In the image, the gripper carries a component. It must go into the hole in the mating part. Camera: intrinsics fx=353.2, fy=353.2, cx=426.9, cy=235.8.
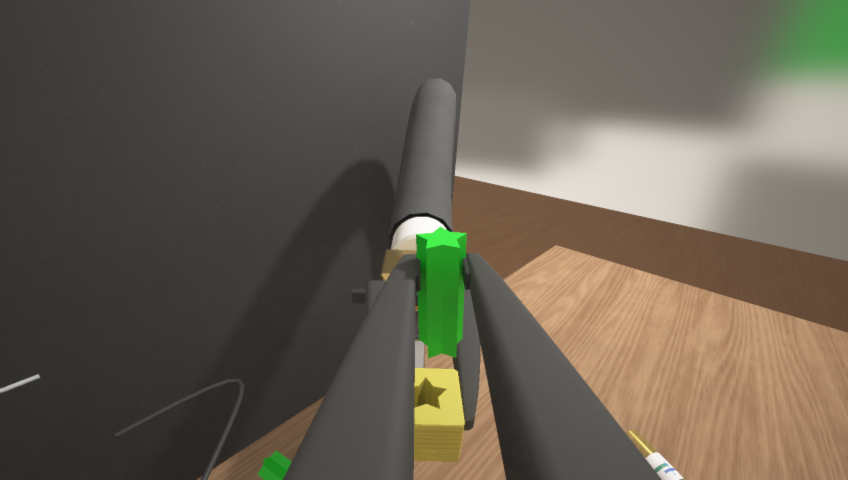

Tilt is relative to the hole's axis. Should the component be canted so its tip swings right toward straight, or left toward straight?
Left

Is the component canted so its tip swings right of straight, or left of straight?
Right

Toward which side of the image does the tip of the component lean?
Right

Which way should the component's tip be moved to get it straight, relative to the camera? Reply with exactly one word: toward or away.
toward

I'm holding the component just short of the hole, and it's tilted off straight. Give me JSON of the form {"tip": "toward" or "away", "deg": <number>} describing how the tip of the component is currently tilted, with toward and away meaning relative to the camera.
{"tip": "away", "deg": 5}

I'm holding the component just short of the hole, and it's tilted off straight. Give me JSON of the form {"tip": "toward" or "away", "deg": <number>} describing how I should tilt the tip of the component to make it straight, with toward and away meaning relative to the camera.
{"tip": "toward", "deg": 5}

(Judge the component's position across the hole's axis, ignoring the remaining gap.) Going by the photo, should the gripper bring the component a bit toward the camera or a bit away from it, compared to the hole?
A bit toward the camera, 1.8 mm.

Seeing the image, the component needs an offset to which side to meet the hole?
The left

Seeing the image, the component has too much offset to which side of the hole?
The right
